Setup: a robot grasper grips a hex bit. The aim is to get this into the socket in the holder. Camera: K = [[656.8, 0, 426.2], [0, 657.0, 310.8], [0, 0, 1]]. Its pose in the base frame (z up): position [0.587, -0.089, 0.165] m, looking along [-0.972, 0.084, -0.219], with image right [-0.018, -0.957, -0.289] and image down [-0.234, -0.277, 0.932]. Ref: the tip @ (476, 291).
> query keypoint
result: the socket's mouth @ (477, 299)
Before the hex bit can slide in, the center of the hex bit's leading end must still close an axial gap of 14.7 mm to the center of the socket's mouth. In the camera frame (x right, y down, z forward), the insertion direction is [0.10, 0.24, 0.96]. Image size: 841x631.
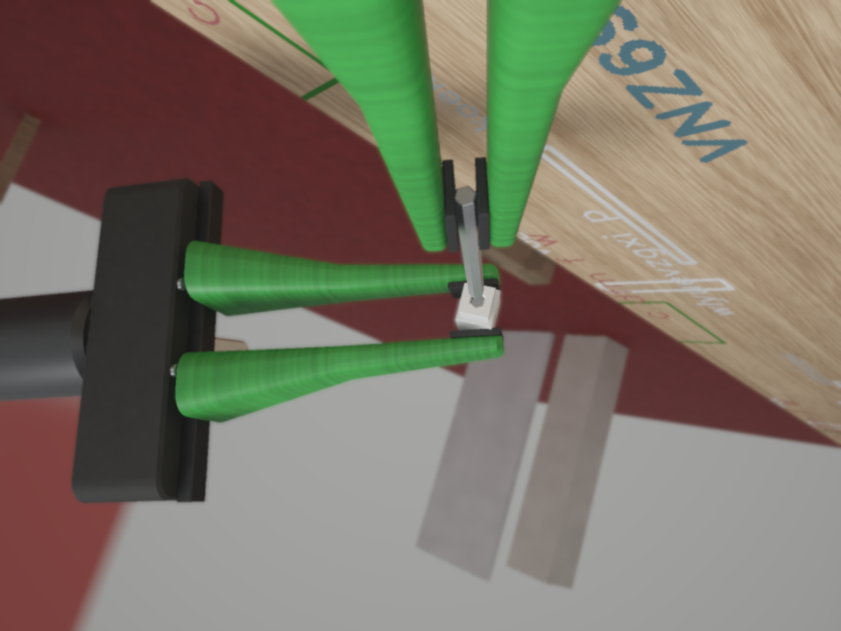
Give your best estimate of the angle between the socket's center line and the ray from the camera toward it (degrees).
15
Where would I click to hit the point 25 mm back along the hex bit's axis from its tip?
(473, 268)
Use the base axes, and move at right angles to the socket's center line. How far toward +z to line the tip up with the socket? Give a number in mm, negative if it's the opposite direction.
-1
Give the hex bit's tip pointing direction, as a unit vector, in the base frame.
[-1.00, -0.09, -0.02]
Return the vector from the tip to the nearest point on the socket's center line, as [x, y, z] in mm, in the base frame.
[0.0, 0.5, -1.2]
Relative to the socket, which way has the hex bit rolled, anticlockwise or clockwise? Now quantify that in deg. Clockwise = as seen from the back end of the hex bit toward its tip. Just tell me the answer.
0 deg
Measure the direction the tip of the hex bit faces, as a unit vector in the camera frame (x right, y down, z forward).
[0.10, 0.24, 0.96]
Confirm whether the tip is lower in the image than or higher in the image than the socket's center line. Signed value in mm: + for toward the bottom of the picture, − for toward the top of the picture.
1
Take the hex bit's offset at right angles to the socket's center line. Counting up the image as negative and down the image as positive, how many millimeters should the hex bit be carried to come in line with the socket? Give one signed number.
-1 mm
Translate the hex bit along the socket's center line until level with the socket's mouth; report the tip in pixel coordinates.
(477, 303)
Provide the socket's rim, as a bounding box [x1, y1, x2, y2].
[470, 292, 484, 306]
